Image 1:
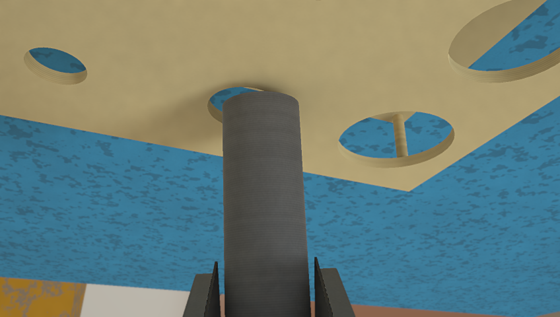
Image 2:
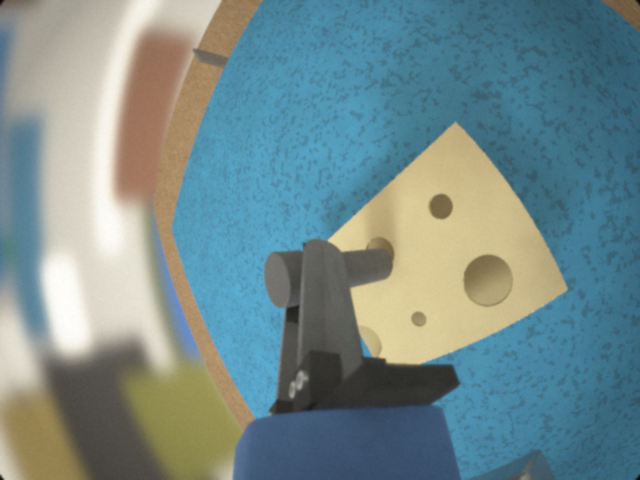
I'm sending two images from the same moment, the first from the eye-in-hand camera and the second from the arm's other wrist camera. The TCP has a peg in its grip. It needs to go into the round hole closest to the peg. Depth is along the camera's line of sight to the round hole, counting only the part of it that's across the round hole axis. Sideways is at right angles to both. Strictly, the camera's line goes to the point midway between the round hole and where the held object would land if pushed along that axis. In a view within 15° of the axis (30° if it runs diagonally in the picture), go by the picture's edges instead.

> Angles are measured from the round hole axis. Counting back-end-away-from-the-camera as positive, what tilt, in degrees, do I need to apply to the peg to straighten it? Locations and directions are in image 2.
-10 degrees

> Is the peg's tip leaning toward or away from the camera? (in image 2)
It's leaning toward the camera.

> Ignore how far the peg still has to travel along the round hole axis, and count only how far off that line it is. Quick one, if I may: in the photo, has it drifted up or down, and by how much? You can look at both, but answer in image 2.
Down, 7.8 mm

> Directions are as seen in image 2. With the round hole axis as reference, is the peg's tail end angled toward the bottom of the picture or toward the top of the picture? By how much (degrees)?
8° up

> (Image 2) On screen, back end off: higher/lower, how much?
Higher, 8°
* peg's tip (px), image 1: (260, 106)
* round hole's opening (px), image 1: (244, 109)
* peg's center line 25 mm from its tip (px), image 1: (263, 183)
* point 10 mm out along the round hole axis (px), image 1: (243, 135)
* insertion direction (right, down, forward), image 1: [0.02, -0.89, 0.46]
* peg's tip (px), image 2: (379, 264)
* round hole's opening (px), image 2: (379, 253)
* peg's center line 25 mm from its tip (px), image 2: (356, 268)
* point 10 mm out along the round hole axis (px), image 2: (373, 255)
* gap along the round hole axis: 2.8 mm
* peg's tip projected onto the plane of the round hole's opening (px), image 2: (381, 263)
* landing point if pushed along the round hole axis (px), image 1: (261, 99)

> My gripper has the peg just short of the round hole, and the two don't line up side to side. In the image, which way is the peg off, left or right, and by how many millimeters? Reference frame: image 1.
Right, 5.1 mm

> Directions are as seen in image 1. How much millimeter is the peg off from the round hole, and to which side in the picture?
5.1 mm to the right
